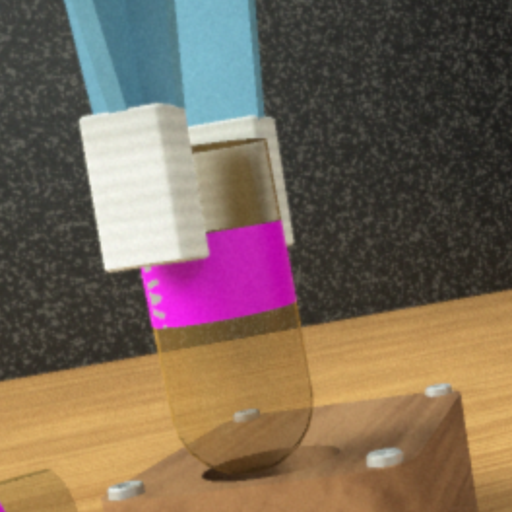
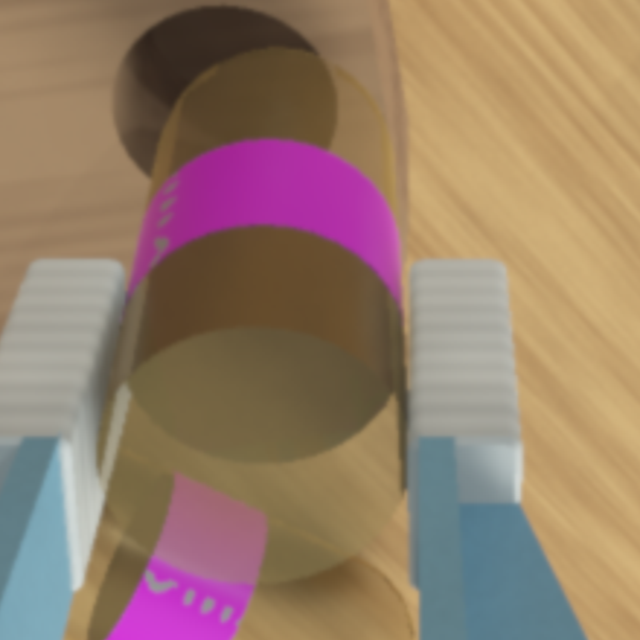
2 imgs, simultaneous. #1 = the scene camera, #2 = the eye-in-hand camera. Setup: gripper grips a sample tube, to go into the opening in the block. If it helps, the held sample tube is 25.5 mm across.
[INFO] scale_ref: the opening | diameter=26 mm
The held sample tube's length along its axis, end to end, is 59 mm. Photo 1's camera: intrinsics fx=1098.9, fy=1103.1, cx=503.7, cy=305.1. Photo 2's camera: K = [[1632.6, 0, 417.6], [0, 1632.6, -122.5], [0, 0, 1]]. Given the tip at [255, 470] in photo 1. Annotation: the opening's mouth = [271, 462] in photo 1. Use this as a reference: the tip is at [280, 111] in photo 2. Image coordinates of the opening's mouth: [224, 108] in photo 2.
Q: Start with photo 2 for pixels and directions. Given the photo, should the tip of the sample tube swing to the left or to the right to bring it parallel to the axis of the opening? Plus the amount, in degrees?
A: Right, 3°

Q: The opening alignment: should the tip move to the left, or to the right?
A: Left

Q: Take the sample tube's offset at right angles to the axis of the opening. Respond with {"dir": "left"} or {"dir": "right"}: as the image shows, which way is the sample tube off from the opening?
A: {"dir": "right"}

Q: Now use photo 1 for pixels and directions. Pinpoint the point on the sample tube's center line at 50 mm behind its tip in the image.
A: [203, 199]

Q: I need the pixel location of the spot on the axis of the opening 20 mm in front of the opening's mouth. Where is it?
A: [254, 358]

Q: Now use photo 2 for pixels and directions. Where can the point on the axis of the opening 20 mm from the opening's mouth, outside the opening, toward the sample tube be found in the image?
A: [203, 200]

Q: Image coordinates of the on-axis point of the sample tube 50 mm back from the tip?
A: [259, 389]

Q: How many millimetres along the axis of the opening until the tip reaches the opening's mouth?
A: 0.3 mm

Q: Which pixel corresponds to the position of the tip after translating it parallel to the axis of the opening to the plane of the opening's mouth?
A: [280, 110]

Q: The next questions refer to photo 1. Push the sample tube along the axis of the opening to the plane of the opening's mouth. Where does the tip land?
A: [256, 471]

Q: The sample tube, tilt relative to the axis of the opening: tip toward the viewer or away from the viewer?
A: Away

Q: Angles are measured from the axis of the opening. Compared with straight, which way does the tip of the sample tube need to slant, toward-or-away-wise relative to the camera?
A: Toward the camera
